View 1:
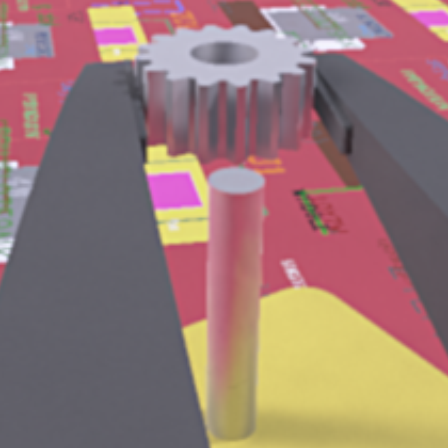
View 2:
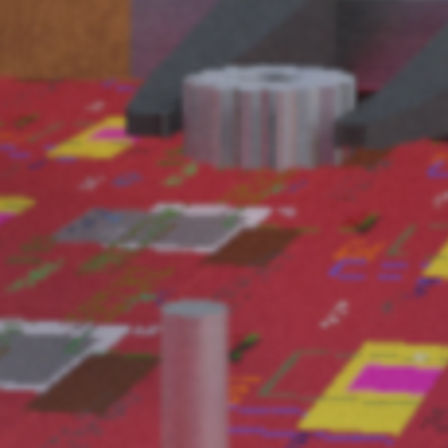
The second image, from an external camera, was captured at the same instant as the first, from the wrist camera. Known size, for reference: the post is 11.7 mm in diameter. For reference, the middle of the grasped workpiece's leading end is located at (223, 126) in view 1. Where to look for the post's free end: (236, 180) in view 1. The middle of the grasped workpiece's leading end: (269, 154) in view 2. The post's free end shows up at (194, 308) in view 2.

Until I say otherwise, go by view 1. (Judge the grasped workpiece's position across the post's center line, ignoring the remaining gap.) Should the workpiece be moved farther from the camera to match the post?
Yes
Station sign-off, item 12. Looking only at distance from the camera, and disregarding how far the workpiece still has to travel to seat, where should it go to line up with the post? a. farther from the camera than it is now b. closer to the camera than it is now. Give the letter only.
a
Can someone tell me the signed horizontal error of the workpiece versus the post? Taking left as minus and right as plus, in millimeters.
-2.6 mm
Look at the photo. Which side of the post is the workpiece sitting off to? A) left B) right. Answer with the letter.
A
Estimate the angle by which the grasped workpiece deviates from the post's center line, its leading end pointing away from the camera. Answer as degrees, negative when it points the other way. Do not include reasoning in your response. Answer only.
0
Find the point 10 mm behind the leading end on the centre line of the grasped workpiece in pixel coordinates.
(224, 74)
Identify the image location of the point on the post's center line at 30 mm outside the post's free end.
(239, 45)
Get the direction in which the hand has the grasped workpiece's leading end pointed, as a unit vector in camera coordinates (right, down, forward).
[0.01, 0.93, 0.35]
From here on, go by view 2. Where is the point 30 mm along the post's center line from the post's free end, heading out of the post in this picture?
(194, 136)
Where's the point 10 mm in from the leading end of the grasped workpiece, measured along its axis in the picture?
(269, 100)
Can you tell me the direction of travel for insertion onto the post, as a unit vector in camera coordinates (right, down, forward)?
[0.00, 1.00, 0.01]
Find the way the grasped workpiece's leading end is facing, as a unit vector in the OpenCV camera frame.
[0.00, 1.00, 0.01]
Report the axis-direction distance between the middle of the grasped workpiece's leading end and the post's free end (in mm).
23.2 mm
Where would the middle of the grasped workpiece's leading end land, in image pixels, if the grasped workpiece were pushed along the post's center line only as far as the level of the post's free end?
(269, 281)
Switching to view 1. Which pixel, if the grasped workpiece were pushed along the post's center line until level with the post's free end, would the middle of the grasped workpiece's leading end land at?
(221, 239)
